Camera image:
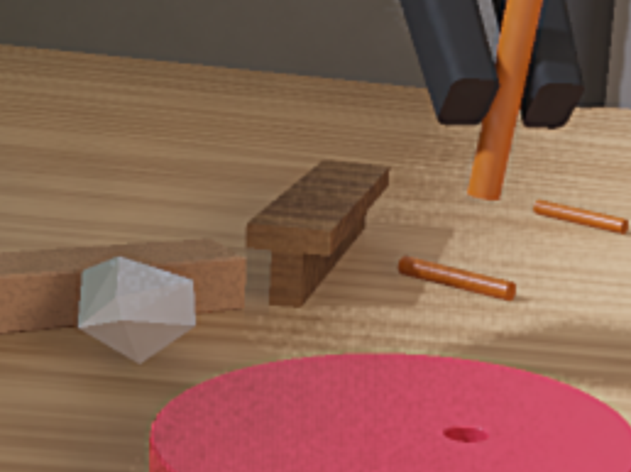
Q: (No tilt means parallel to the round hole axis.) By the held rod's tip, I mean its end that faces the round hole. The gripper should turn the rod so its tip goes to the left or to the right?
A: So the tip goes to the right.
